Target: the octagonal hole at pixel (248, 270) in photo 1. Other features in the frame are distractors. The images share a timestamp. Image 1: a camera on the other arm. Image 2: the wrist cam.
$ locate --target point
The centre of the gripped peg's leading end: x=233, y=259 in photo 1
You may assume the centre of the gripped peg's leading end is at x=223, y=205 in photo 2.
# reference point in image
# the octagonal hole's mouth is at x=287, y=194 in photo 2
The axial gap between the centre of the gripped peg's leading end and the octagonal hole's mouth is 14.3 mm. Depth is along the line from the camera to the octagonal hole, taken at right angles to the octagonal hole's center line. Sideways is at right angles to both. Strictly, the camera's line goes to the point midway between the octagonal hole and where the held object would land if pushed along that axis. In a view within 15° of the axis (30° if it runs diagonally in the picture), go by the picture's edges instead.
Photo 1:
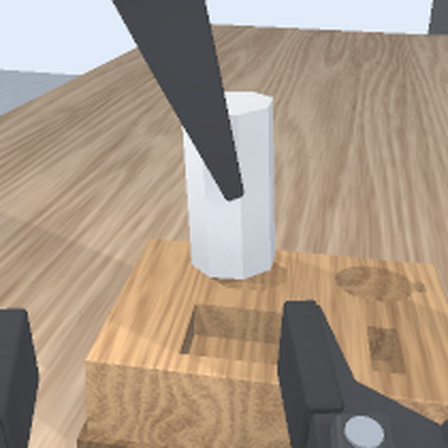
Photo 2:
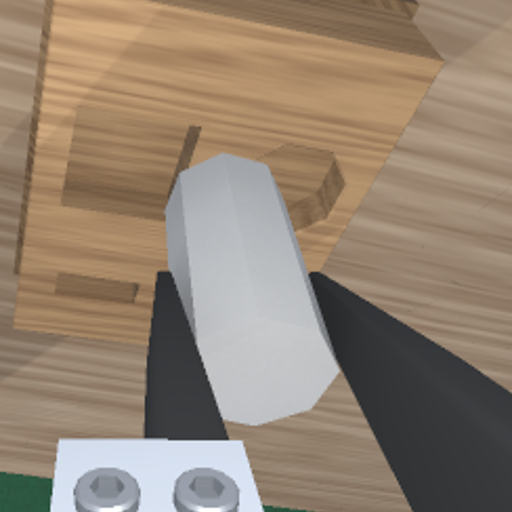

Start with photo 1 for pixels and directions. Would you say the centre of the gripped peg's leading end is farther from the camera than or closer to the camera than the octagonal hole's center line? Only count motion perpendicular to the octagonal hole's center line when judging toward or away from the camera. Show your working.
Photo 1: tip at x=233, y=259, octagonal hole at x=248, y=270
Photo 2: tip at x=223, y=205, octagonal hole at x=287, y=194
Let g be the gap along the axis, d the offset away from photo 1's camera, and s the offset to the right in photo 1
s ≈ -5.3 mm
In photo 1 it looks 3.5 mm out along the axis: 0.89 g + 0.45 d = 3.5
In photo 2 it looks -14.9 mm across the axis (right is positive): 0.85 d - 0.53 s = -14.9
Solving: g = 14.5 mm, d = -20.8 mm
Answer: closer
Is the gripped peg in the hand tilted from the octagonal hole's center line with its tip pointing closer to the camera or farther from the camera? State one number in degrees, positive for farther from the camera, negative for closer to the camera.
2
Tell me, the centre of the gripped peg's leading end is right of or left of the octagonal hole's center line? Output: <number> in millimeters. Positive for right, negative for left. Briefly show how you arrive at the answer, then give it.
Tip at x=233, y=259, octagonal hole at x=248, y=270
Gap along the axis ≈ 14.3 mm
Pushed straight in, it lands at x=231, y=296
Its miss has a component of 14.7 px left
Scale that way ≈ 2.8 px/mm
Offset = 14.7 / 2.8 = 5.2 mm
Answer: -5.2
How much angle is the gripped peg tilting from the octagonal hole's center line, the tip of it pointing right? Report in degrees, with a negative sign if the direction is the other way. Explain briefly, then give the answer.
Tip at x=233, y=259
50 mm back along its center line: x=227, y=116
If it were straight, that would be at x=241, y=114
The difference has a component of 13.4 px left
At about 3.22 px/mm, that's 13.4 / 3.22 = 4.2 mm
Its tail end leans asin(4.2 / 50) = 5° that way, so its tip points right
Answer: 5
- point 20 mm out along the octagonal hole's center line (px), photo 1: x=251, y=221
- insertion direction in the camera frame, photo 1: [-0.02, 0.93, 0.38]
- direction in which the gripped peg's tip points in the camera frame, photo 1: [0.07, 0.91, 0.40]
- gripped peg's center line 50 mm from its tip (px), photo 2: x=253, y=357
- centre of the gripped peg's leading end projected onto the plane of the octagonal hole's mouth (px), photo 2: x=216, y=170
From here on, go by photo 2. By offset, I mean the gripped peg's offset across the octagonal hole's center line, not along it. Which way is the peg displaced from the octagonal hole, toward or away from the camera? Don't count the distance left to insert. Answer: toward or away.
toward
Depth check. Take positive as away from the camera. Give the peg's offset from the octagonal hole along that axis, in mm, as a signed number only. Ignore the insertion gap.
-14.3
